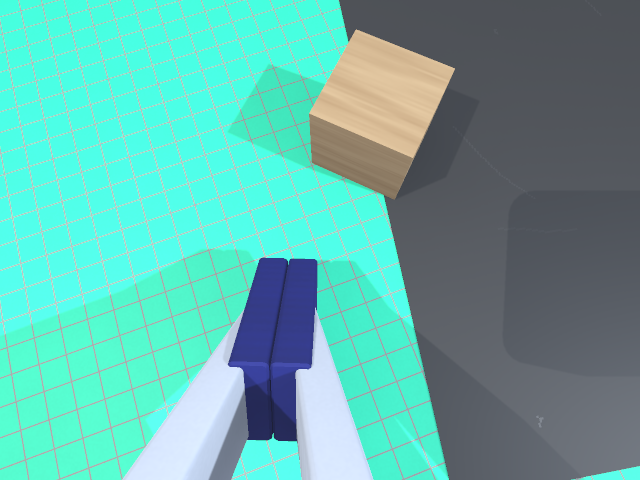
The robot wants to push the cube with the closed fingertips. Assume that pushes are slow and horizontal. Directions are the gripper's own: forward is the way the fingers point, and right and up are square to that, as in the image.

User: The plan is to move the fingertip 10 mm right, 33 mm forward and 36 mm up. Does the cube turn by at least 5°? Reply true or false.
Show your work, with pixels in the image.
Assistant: The push goes from [289, 290] to [329, 134].
In the image, it goes mostly up.
The center of mass is at [376, 120].
The push's line passes left of the center of mass.
Pushing up, left of the center of mass, turns it clockwise.
Answer: true

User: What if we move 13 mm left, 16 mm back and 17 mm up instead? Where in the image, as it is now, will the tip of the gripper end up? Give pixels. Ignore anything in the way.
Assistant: [227, 265]

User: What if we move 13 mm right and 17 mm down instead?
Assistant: [331, 338]
